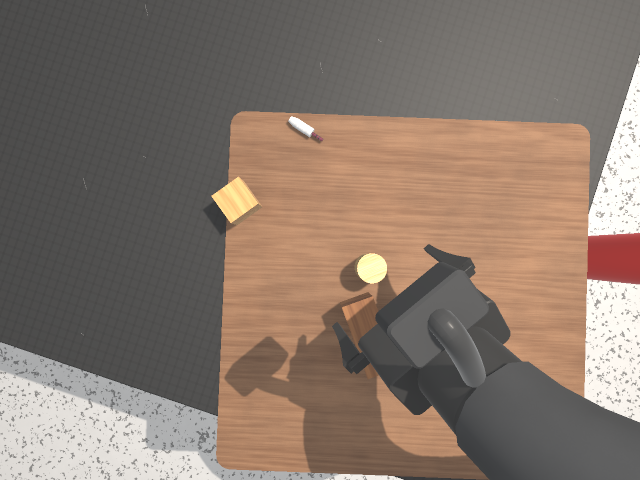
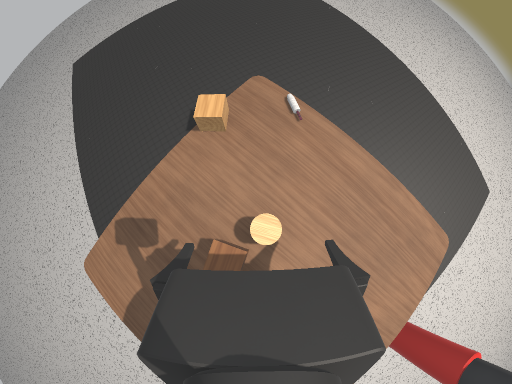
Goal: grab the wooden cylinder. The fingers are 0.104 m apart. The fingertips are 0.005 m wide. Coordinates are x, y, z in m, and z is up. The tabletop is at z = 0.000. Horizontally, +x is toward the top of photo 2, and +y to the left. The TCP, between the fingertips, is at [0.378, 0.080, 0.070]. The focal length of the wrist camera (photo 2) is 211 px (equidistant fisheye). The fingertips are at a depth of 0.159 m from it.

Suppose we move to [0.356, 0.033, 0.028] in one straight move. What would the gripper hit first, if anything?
The block

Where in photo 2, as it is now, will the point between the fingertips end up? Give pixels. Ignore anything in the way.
[307, 265]

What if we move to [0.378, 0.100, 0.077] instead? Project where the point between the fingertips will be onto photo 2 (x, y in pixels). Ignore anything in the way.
[232, 245]

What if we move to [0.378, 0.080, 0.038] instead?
[259, 244]

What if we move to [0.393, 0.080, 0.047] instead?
[259, 228]

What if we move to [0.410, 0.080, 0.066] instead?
[259, 206]
